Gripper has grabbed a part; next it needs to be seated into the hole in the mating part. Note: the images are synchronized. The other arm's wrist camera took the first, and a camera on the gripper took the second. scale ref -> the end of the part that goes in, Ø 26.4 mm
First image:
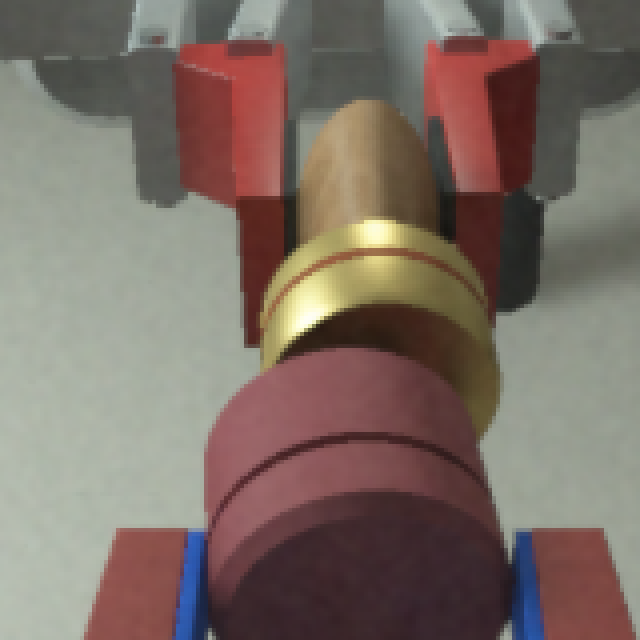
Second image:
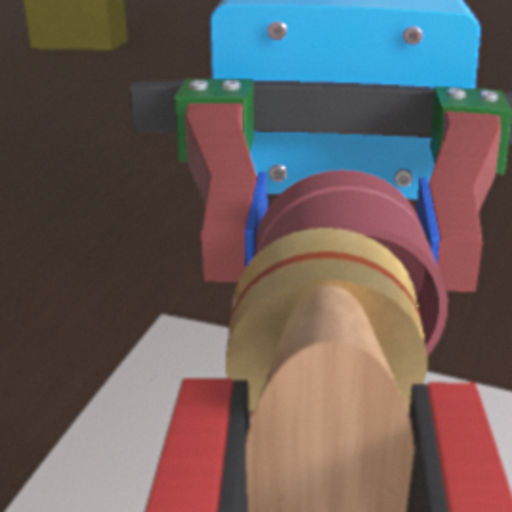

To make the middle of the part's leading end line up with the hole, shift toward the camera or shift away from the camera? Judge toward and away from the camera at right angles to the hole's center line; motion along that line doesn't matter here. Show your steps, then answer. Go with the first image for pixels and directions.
The first image: leading end at (381, 400), hole at (341, 462)
The second image: leading end at (324, 306), hole at (353, 313)
Let g be the gap along the axis, d the offset away from the first image's camera, and s the offset to the right in the first image
s ≈ 5.5 mm
In the first image it looks 6.0 mm out along the axis: 0.63 g - 0.78 d + 0.02 s = 6.0
In the second image it looks -1.9 mm out along the axis: 0.53 g + 0.79 d - 0.3 s = -1.9
Solving: g = 4.9 mm, d = -3.6 mm
Final answer: away
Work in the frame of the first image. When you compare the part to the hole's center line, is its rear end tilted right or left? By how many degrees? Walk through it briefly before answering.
Leading end at (381, 400)
30 mm back along its center line: (370, 258)
If it were straight, that would be at (353, 259)
The difference has a component of 16.1 px right
At about 7.99 px/mm, that's 16.1 / 7.99 = 2.0 mm
Its rear end leans asin(2.0 / 30) = 4° that way, so its leading end points left
Final answer: right, 4 deg
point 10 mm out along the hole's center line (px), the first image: (332, 407)
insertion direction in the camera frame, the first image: [0.10, 0.63, -0.77]
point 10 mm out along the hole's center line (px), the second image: (360, 350)
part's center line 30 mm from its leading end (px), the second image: (327, 438)
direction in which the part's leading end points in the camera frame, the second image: [0.03, -0.67, 0.74]
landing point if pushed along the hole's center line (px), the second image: (322, 289)
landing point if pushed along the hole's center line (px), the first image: (387, 427)
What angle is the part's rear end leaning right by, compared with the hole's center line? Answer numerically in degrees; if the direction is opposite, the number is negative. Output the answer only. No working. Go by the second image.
-4
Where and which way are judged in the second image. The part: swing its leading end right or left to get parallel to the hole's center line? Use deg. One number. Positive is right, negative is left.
-4
